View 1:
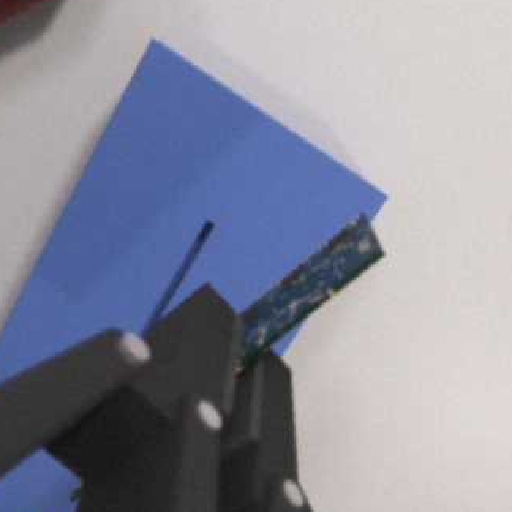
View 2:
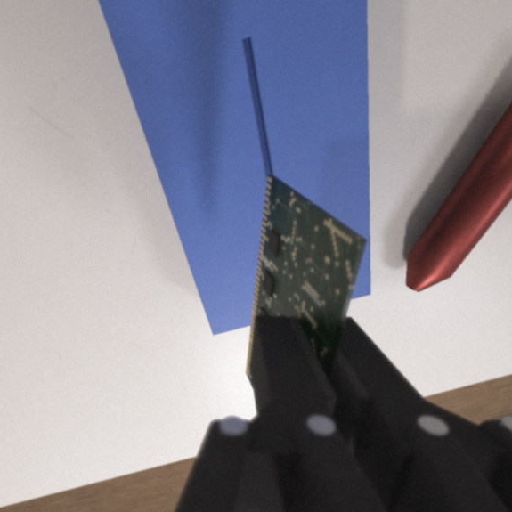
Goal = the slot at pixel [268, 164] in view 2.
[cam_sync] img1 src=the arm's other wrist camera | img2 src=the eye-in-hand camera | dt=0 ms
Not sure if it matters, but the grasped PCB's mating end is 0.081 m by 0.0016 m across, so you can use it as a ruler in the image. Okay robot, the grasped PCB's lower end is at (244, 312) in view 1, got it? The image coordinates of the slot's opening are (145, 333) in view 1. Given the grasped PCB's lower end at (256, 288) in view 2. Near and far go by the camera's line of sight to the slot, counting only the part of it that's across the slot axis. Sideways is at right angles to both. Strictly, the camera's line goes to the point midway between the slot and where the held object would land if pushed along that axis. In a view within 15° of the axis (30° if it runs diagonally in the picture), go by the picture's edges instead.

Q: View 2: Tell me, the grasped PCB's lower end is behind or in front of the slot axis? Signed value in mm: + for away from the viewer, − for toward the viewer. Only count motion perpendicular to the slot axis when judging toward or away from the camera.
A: 26.9
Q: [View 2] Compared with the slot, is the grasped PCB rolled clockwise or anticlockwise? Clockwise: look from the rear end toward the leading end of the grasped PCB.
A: clockwise
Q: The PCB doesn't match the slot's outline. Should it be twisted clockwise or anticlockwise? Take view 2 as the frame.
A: anticlockwise
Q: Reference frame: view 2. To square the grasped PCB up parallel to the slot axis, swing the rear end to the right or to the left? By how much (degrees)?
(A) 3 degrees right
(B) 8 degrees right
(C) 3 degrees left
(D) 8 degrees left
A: D
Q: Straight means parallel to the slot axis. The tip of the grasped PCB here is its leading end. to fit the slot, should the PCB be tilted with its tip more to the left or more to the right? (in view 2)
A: right
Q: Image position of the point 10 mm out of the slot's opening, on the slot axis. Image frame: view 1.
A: (142, 344)
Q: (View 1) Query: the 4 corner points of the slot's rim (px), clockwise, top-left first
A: (205, 223), (212, 228), (92, 431), (84, 428)
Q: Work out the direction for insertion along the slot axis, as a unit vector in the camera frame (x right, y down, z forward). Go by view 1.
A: [-0.09, -0.39, 0.92]
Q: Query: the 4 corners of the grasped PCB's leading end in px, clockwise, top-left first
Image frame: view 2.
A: (266, 180), (271, 180), (249, 368), (245, 369)
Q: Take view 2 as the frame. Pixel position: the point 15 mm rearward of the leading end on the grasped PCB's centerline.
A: (270, 310)
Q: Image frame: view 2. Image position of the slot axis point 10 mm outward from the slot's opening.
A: (273, 171)
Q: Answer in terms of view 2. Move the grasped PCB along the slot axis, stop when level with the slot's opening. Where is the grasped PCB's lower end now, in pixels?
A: (242, 246)
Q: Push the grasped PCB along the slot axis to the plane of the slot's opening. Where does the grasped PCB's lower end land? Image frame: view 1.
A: (241, 277)
